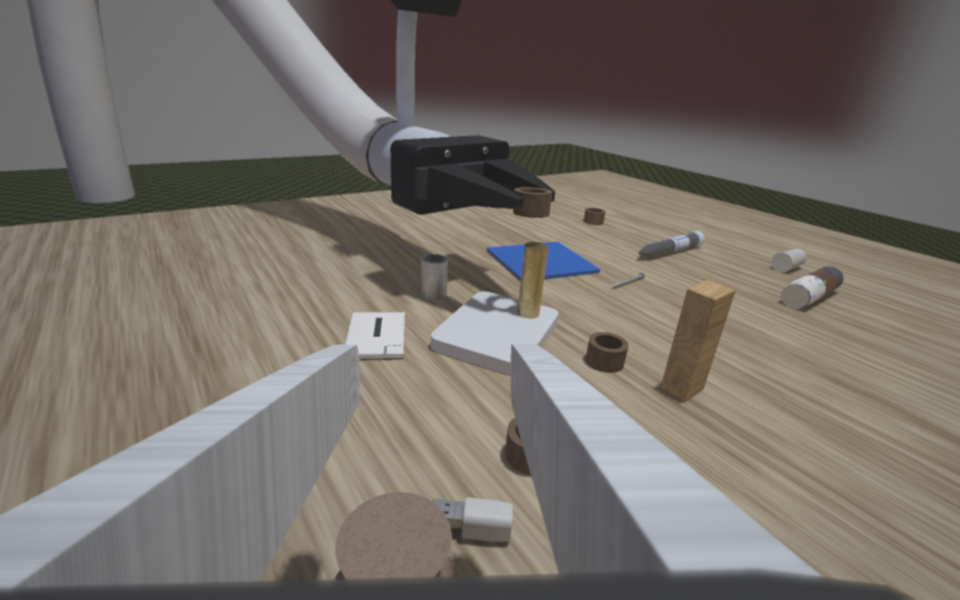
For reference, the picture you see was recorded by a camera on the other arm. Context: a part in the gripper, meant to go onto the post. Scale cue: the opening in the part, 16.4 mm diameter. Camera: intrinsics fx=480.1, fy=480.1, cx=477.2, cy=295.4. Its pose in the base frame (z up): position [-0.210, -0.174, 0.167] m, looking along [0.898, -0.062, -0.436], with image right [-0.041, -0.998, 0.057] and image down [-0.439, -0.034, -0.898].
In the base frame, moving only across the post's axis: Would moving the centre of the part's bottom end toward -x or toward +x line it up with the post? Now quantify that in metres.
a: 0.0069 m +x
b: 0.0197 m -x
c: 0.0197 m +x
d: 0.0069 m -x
d
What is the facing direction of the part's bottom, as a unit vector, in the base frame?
[-0.07, -0.01, -1.00]
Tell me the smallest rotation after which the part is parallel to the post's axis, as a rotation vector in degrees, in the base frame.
[1, -4, 0]
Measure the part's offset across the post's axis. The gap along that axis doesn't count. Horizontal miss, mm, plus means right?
-5.5 mm
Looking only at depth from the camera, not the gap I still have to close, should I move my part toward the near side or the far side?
Toward the near side.
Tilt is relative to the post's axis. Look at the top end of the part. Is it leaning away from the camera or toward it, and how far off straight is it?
Away from the camera, 4 degrees
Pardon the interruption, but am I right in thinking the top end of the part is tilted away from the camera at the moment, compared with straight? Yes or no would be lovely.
Yes
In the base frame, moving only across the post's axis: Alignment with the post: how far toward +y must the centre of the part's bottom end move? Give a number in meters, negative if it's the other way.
-0.0043
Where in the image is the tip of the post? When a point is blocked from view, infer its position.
(536, 245)
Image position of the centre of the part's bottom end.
(531, 214)
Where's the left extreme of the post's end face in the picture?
(524, 244)
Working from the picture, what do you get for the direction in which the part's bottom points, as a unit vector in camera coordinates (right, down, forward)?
[-0.05, 0.93, 0.37]
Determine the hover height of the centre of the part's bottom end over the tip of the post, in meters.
0.0184 m
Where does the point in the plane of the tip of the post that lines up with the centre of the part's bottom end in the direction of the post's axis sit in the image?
(528, 241)
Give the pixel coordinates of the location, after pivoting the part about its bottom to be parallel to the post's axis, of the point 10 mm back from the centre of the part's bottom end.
(532, 198)
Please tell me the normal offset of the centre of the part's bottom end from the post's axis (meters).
0.0081 m
